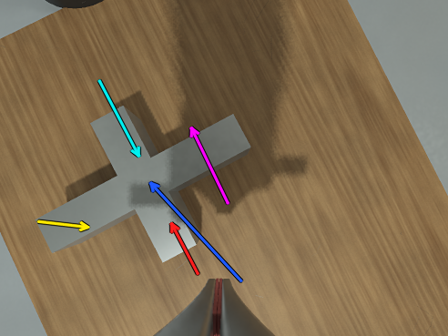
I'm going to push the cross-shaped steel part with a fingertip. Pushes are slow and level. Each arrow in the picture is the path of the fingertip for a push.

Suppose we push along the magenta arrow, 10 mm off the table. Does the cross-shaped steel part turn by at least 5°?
Yes.
